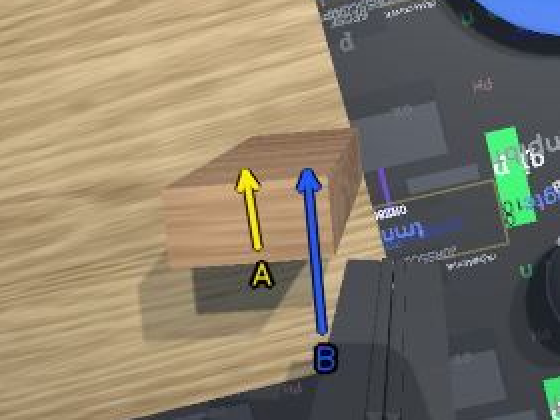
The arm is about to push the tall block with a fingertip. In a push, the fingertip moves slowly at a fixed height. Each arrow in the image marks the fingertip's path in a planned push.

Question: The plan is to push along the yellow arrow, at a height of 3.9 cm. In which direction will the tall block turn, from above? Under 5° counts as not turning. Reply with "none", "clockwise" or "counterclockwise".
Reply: clockwise
